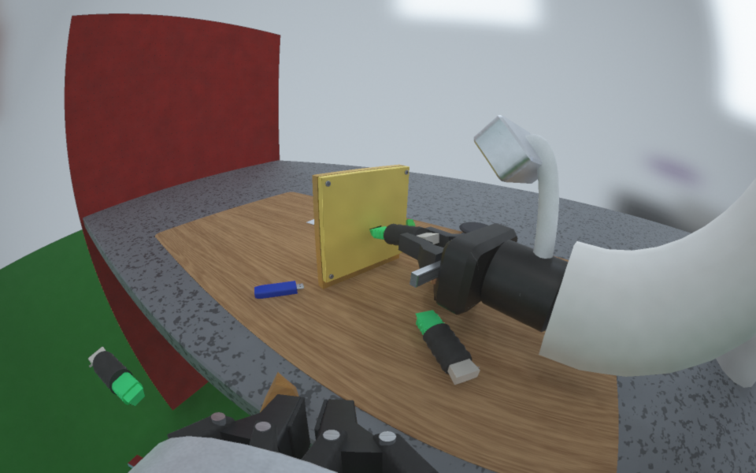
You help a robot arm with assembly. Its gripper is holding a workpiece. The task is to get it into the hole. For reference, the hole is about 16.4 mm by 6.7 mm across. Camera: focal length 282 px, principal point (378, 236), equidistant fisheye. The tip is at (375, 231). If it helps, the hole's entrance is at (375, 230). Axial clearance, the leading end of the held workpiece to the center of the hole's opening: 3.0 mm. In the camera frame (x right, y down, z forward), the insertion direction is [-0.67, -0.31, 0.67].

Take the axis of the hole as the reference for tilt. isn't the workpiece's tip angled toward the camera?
no

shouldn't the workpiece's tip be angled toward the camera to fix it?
yes

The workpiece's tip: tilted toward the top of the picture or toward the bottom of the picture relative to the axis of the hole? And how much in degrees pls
Down, 10.5°

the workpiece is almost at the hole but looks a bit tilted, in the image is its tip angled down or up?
its tip is angled down.

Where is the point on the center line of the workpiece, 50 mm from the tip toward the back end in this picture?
(413, 237)

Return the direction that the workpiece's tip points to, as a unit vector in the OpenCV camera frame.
[-0.67, -0.11, 0.74]

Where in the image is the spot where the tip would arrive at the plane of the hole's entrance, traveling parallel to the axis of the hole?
(373, 230)

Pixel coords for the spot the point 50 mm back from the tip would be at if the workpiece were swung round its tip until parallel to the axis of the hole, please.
(413, 248)
